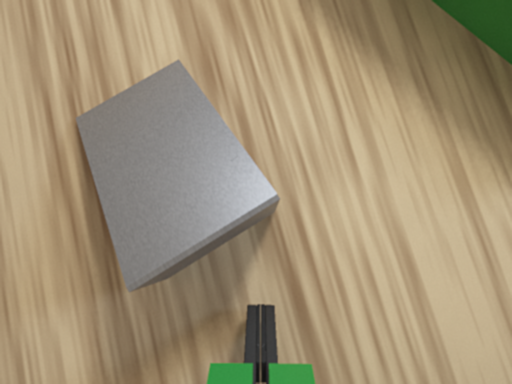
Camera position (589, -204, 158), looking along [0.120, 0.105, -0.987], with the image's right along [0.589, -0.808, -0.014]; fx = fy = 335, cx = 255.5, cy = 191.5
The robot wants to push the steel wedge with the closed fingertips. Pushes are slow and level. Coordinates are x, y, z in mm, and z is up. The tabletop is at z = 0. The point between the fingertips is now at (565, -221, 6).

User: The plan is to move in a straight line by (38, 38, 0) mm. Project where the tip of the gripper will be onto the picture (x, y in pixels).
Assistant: (242, 191)

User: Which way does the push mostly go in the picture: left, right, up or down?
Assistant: up

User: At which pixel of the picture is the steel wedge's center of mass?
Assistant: (180, 181)

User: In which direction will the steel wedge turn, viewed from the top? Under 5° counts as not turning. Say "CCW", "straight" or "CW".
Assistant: CCW
